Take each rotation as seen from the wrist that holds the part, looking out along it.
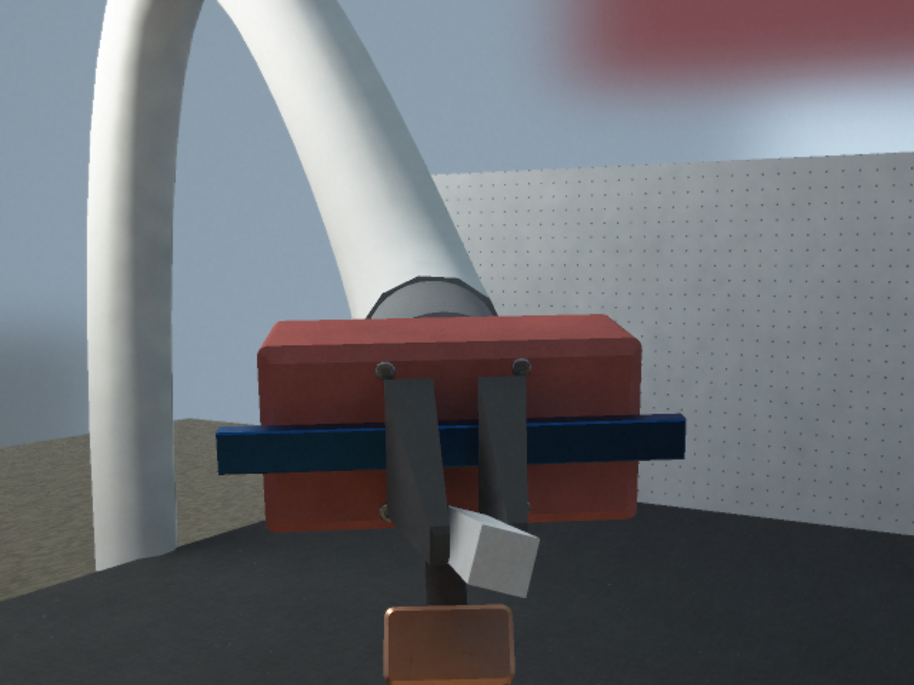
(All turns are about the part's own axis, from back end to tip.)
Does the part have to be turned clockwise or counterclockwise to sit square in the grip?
clockwise
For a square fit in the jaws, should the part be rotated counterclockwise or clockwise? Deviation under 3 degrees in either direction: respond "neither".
clockwise
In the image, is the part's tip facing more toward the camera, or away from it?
toward
